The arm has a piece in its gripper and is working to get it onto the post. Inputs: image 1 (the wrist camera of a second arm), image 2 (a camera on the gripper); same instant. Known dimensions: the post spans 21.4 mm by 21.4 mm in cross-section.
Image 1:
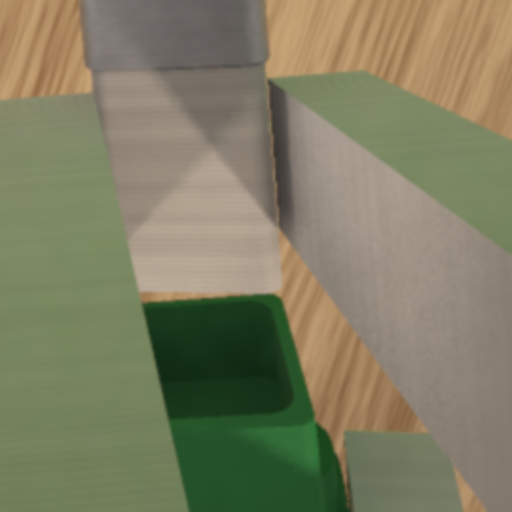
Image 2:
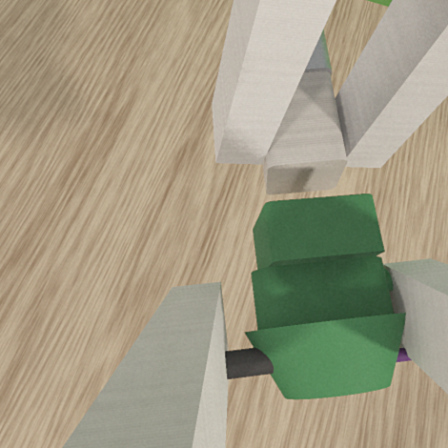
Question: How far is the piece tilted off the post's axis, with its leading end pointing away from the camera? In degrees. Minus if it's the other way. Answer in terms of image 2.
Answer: -3
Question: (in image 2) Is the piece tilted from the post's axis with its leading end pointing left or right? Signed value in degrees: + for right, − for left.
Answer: -1
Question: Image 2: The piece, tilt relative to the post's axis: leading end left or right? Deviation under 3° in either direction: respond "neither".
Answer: neither
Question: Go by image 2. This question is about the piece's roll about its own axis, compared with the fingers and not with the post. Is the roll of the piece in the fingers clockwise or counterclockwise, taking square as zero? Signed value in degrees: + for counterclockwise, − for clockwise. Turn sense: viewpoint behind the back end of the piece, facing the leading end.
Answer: -7
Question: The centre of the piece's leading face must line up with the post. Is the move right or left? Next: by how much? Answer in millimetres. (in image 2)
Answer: 0.5 mm right
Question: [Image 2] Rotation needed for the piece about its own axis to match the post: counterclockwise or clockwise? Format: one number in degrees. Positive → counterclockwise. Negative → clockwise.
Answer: 7
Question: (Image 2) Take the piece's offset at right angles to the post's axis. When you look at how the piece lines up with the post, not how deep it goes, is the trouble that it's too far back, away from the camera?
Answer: No
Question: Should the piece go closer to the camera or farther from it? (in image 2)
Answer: Farther
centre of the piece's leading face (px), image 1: (193, 355)
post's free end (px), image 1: (198, 251)
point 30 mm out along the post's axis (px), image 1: (217, 456)
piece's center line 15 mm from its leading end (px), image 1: (206, 458)
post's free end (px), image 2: (304, 178)
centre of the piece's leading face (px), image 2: (307, 213)
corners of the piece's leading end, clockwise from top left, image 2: (264, 201), (374, 192), (340, 222), (251, 230)
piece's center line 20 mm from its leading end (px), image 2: (320, 289)
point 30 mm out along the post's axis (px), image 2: (320, 284)
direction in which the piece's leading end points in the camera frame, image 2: [-0.11, -0.94, 0.32]
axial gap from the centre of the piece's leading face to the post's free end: 12.0 mm
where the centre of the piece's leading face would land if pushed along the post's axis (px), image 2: (301, 171)
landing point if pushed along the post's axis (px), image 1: (186, 269)
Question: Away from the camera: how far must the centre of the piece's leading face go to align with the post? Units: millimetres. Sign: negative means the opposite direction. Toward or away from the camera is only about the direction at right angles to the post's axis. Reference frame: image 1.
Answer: 4.8
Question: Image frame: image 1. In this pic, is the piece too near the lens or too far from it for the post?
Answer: Too near
